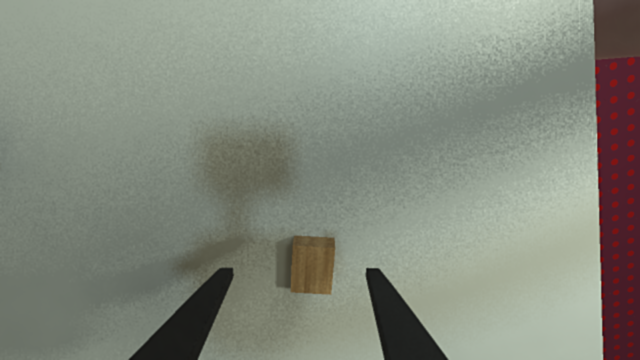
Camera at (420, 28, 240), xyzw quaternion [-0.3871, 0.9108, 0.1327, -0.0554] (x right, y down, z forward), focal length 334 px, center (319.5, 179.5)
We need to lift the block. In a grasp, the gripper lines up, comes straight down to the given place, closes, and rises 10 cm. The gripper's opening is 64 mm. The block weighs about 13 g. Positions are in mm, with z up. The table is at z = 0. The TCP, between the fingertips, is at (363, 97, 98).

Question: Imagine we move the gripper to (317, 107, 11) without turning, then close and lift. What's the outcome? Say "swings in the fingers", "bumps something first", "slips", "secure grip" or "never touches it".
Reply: bumps something first
